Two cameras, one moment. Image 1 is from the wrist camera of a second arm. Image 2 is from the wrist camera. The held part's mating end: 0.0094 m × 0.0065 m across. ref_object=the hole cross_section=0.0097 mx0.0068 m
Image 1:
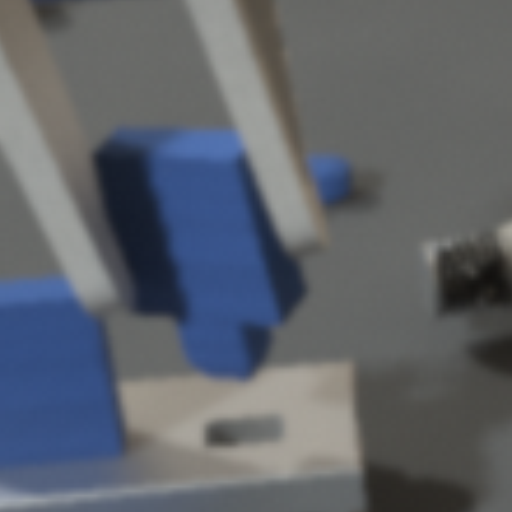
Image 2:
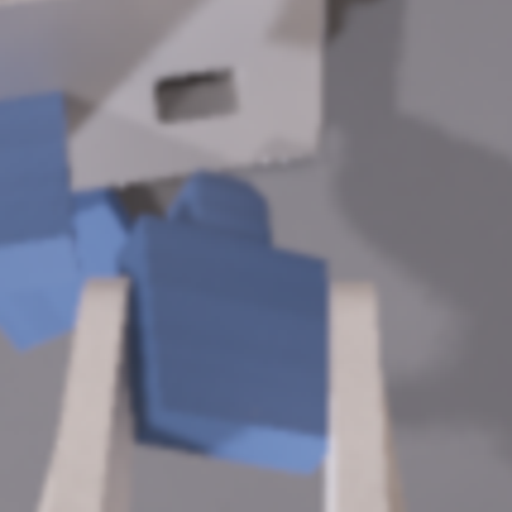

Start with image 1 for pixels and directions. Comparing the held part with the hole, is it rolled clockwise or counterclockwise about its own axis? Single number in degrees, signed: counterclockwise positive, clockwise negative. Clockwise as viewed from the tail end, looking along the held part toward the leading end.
-27
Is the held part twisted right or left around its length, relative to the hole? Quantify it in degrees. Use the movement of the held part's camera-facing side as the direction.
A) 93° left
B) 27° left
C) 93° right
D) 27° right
B
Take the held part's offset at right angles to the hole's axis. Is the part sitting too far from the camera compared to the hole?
No
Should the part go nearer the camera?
No
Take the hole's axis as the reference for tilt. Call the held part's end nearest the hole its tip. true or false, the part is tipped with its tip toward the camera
false
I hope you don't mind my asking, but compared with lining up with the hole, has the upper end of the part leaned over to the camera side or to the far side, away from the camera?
Camera side
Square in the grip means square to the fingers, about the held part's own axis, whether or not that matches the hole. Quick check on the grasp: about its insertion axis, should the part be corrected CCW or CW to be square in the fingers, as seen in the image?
CCW
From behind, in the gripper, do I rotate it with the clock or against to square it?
against
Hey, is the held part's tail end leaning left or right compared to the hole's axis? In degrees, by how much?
7° left
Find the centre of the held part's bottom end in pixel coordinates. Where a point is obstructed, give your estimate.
(235, 368)
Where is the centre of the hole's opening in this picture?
(244, 431)
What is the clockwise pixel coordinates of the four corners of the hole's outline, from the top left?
(205, 421), (284, 413), (284, 441), (203, 448)
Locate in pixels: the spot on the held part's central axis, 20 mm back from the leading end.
(197, 224)
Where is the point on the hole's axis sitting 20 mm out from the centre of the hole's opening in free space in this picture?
(228, 283)
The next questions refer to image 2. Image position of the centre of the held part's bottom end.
(216, 187)
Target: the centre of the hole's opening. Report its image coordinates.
(198, 96)
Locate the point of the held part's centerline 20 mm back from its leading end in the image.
(230, 347)
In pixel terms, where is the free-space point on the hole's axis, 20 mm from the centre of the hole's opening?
(232, 224)
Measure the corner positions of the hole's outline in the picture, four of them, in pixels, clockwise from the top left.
(152, 77), (242, 65), (243, 113), (156, 126)
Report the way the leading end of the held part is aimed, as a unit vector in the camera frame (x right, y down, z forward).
[-0.12, -0.79, 0.60]
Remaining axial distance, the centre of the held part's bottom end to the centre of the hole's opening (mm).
10.6 mm
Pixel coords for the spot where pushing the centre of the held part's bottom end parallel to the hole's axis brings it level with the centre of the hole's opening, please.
(199, 122)
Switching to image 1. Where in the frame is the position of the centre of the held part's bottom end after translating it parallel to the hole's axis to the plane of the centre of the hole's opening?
(243, 446)
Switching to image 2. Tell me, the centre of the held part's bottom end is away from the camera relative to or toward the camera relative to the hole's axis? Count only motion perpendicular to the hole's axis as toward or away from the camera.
Away
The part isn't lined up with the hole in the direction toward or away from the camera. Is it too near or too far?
Too far
